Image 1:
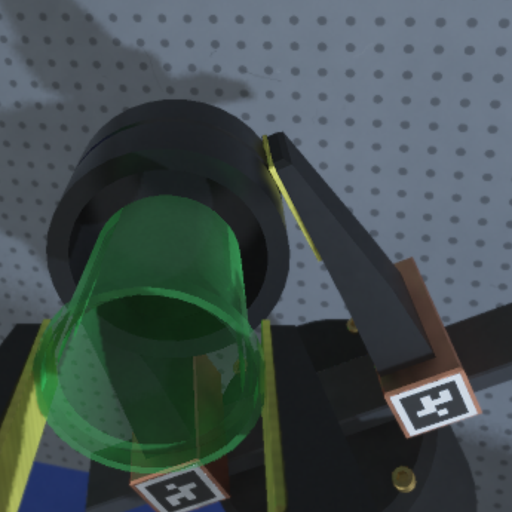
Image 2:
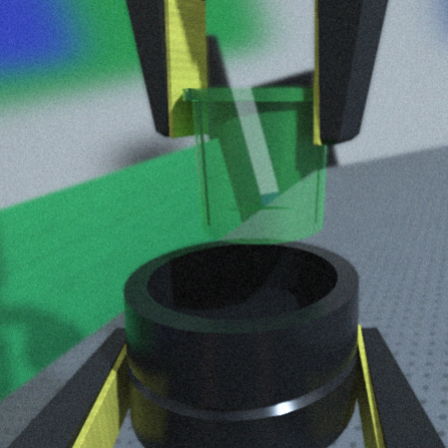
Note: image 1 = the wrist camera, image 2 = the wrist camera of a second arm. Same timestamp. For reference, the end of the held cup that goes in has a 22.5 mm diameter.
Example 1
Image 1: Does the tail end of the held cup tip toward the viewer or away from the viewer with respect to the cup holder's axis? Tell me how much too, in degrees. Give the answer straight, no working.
0 degrees

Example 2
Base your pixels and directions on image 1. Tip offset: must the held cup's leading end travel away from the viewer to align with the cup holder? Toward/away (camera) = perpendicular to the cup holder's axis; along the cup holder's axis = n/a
Yes

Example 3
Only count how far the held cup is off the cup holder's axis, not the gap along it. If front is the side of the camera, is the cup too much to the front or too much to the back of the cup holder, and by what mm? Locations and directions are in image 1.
Too much to the front, 5.5 mm.
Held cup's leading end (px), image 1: [167, 259]
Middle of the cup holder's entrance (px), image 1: [167, 259]
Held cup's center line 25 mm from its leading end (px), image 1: [149, 383]
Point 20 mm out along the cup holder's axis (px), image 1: [155, 343]
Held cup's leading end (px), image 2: [262, 224]
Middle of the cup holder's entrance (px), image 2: [244, 273]
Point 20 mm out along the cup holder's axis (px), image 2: [242, 165]
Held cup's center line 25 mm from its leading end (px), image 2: [261, 91]
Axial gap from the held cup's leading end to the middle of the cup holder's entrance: 7.9 mm
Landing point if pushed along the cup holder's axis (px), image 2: [263, 264]
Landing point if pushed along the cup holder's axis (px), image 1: [172, 231]
